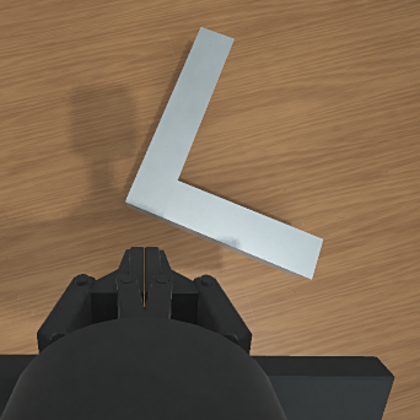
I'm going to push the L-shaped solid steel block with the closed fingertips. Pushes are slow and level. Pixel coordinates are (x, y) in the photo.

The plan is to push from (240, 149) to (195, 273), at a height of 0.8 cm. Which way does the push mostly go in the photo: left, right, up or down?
down

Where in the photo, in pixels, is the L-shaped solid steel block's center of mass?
(201, 165)

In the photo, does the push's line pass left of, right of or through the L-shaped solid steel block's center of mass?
Right of it

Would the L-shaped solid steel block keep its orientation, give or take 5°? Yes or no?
No
